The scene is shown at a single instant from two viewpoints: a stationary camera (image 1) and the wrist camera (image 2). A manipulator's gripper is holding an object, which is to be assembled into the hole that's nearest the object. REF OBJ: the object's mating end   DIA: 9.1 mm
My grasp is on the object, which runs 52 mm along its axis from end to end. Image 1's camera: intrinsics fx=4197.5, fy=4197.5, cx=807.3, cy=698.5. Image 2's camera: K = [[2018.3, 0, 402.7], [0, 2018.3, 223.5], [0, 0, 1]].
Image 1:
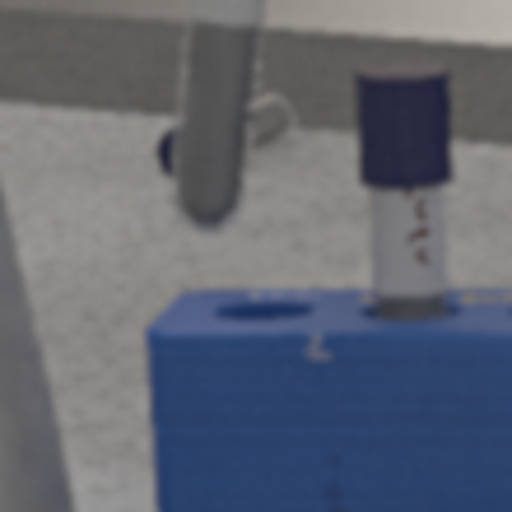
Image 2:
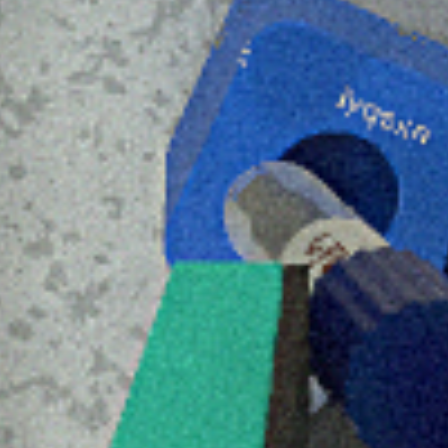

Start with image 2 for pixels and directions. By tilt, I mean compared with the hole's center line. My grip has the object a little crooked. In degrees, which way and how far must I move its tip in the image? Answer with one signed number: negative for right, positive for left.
-9°

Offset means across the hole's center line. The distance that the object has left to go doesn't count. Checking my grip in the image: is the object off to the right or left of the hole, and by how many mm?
Left, 6 mm

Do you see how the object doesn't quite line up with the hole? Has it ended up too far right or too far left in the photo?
It's ended up too far left.

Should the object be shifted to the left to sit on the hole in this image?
No

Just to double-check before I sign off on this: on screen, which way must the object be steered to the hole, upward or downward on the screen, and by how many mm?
Downward, 2 mm
